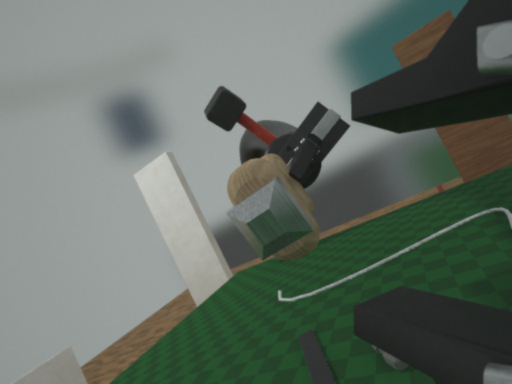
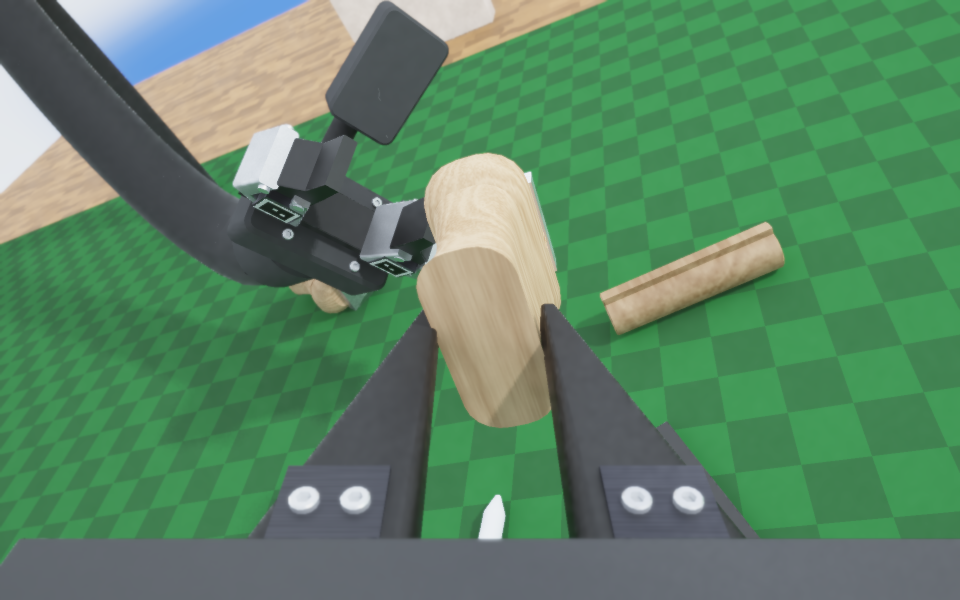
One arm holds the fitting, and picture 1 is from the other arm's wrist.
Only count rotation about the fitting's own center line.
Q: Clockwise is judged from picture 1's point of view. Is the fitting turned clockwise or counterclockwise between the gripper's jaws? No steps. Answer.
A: clockwise

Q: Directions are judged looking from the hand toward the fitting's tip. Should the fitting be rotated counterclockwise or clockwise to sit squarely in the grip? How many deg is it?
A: clockwise, 18°
